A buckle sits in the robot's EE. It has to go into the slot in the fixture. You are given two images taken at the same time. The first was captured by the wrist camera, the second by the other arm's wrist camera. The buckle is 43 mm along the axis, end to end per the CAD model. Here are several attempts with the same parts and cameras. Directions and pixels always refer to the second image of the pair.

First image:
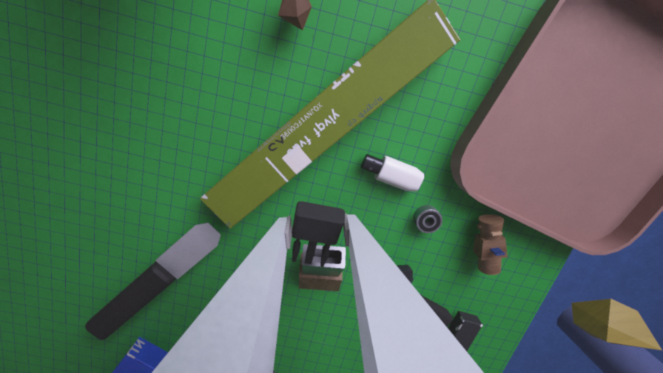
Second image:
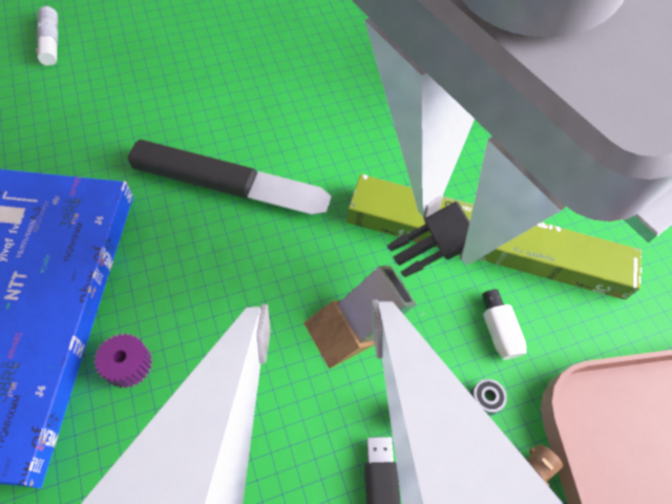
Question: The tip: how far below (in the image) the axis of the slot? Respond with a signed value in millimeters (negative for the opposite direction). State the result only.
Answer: -10.1
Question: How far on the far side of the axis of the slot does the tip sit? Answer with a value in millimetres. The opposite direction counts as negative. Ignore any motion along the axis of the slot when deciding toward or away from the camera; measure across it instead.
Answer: -1.0
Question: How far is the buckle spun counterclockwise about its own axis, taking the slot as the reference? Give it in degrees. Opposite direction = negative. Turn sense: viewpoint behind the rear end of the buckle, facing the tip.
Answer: -3
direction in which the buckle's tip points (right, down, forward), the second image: [-0.86, 0.49, 0.18]

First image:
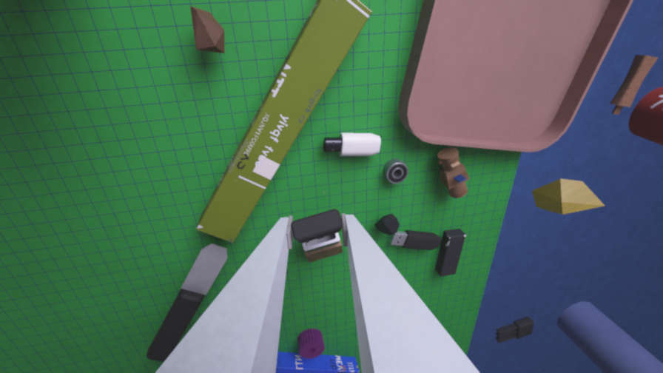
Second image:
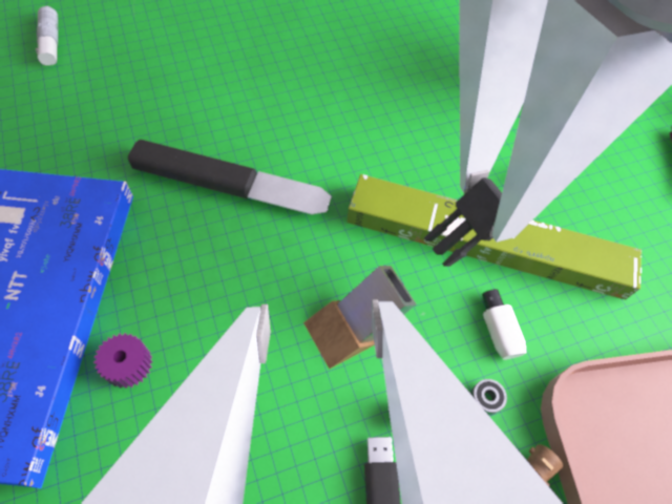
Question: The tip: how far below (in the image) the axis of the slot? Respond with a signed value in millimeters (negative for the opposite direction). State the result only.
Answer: 0.4
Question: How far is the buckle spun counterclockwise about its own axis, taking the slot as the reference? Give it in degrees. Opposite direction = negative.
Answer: 0
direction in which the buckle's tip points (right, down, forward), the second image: [-0.63, 0.62, 0.46]

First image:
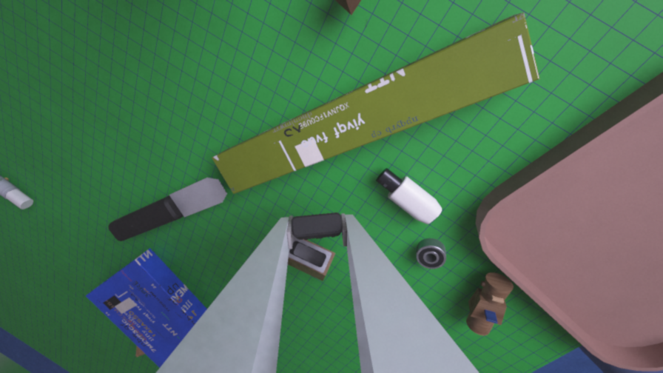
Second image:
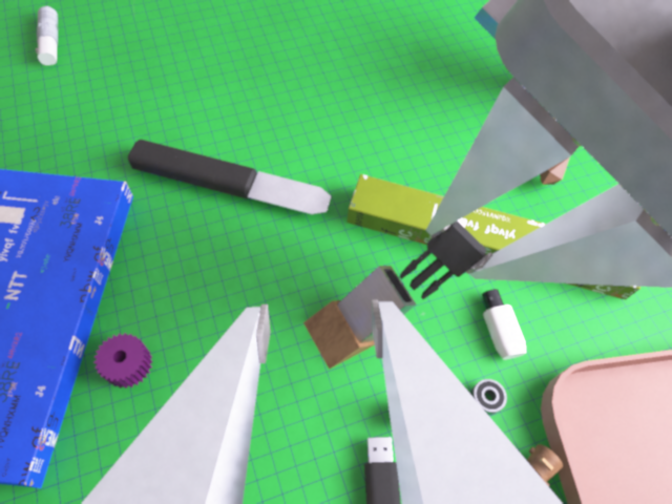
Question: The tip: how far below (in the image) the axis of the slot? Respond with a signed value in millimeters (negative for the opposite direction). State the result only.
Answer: 5.4
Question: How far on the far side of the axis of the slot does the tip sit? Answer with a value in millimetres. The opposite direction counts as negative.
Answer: 13.4
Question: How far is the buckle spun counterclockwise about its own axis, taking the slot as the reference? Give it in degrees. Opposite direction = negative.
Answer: 30
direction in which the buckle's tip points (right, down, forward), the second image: [-0.63, 0.62, 0.46]

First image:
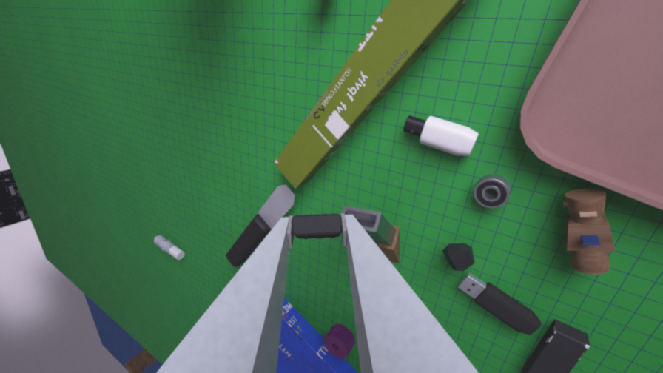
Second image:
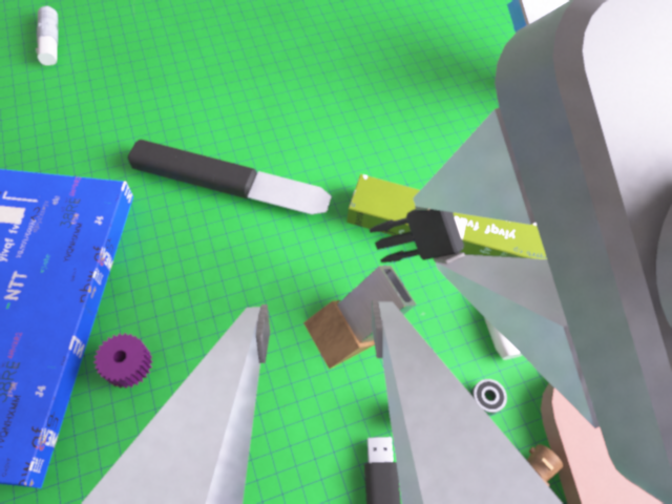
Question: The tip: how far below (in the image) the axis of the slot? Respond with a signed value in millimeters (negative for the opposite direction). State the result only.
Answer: -22.5
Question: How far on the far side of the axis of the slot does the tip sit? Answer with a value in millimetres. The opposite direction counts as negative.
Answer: -9.5
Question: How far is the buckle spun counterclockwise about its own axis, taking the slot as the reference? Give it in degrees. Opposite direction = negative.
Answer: 20
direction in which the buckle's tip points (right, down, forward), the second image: [-0.75, 0.18, 0.64]
